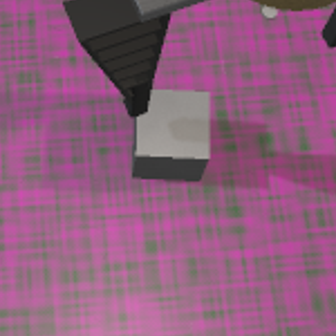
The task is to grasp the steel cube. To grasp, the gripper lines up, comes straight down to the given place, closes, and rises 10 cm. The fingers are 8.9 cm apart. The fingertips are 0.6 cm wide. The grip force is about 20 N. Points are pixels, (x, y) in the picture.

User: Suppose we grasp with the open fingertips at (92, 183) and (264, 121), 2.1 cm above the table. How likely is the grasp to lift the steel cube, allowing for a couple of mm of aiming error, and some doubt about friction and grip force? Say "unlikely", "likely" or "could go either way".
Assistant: likely
